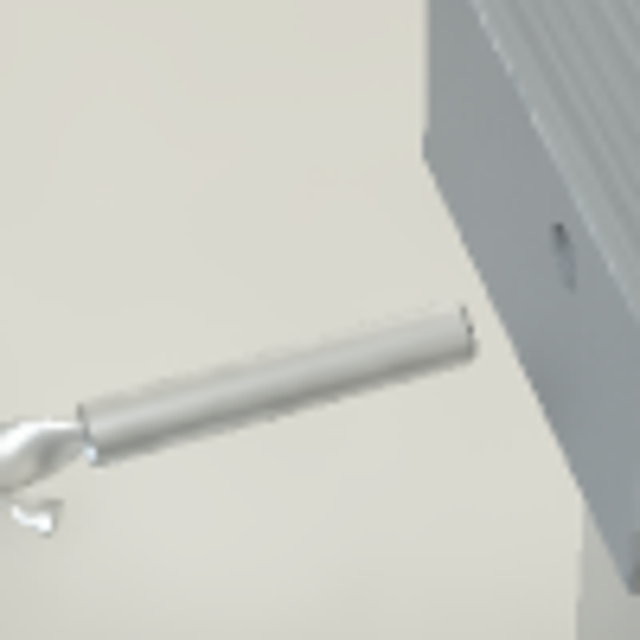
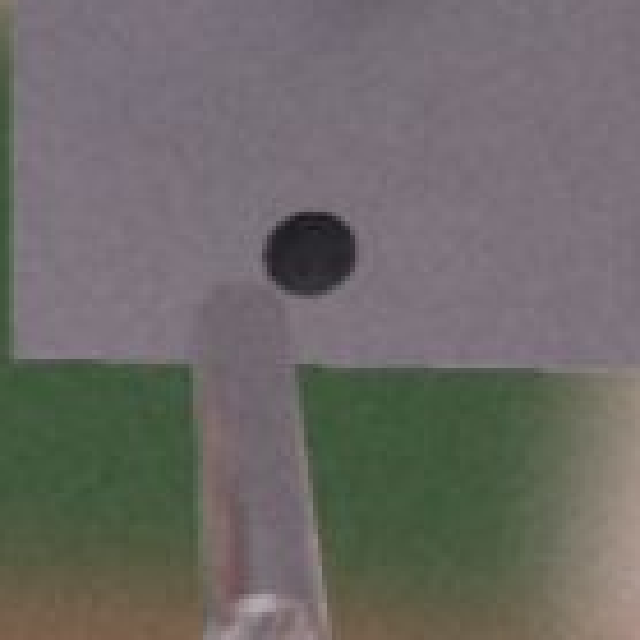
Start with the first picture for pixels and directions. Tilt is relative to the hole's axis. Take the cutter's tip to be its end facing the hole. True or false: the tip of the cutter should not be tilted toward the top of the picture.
True

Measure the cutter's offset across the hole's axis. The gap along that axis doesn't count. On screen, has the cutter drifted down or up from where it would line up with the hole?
Down

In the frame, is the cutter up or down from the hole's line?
It's down from the line in the frame.

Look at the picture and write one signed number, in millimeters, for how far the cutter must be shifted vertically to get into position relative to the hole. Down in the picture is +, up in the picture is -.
-4.1 mm

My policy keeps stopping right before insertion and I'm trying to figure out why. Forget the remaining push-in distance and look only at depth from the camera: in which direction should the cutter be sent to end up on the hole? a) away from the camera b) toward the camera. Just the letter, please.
a
